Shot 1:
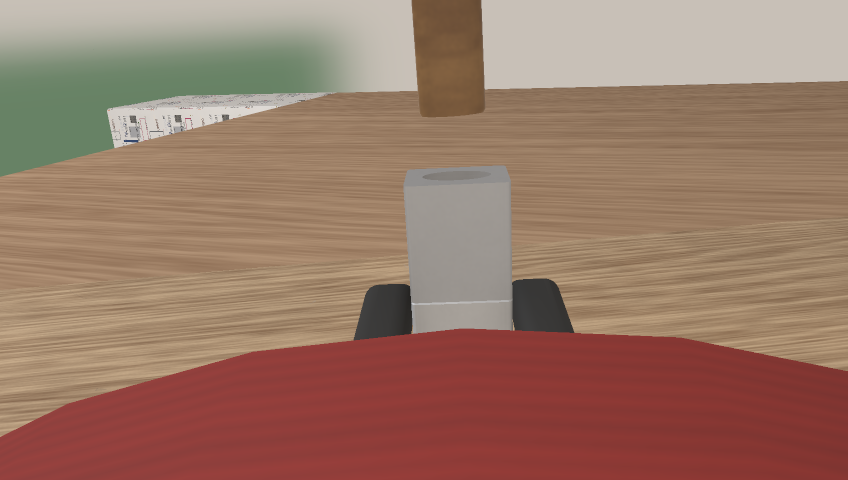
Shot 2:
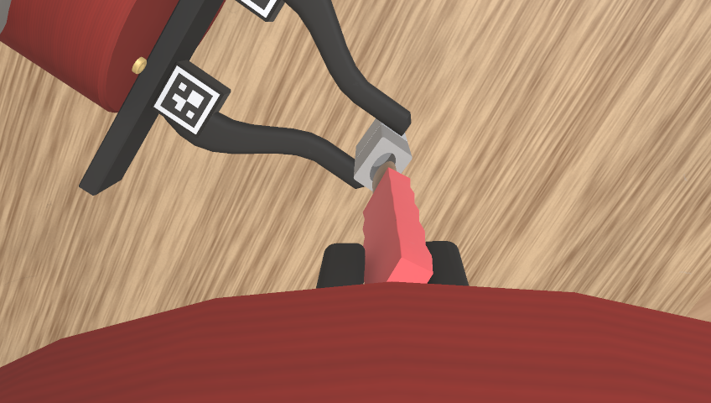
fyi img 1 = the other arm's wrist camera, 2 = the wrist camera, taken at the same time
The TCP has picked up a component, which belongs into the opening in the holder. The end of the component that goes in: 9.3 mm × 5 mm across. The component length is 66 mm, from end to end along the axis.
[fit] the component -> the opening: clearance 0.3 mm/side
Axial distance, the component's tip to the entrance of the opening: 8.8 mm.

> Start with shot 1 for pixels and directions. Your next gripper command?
Twist the component 7° clockwise, as seen from its tail end. Then slide it straight in.
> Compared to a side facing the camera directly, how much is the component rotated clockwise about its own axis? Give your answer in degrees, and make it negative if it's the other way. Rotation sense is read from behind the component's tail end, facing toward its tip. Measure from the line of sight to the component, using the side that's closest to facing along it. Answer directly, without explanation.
-7
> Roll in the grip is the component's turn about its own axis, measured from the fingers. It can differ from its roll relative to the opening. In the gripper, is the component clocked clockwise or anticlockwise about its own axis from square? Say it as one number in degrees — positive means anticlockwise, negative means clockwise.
-30
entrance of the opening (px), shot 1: (456, 175)
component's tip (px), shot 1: (452, 113)
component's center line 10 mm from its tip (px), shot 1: (448, 39)
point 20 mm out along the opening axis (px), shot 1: (450, 30)
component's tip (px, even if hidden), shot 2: (383, 176)
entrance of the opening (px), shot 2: (382, 167)
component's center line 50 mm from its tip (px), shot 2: (393, 254)
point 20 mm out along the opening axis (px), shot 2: (384, 190)
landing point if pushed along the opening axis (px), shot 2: (383, 167)
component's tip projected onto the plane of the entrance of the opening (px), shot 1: (455, 175)
